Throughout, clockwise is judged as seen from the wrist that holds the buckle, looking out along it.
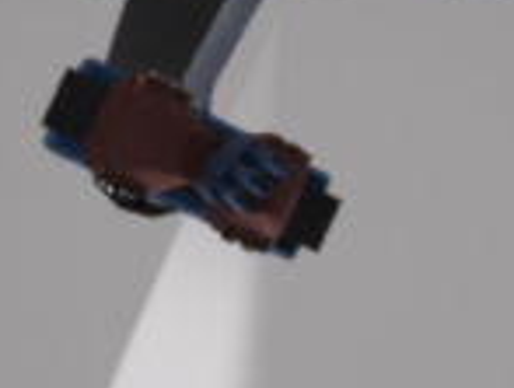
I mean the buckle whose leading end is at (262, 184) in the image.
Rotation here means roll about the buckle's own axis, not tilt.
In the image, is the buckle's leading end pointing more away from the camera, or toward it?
toward

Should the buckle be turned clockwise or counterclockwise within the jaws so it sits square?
clockwise
